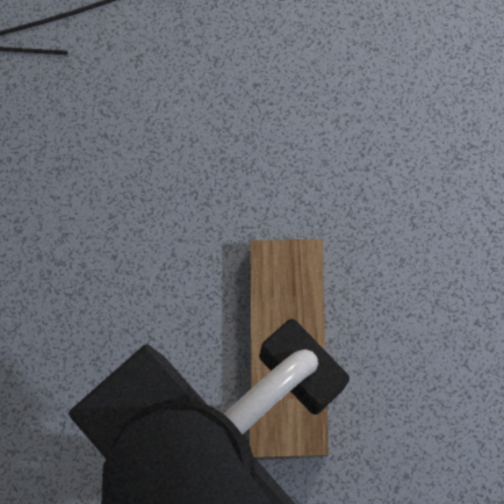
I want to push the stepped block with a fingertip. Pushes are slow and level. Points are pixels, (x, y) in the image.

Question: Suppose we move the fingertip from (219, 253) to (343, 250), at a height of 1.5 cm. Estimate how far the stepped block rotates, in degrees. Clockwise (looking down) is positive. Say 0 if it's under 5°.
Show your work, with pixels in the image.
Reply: In the image, it goes mostly right.
The center of mass is at (288, 366).
The push's line passes above the center of mass.
Pushing right, above the center of mass, turns it clockwise.
Answer: 36
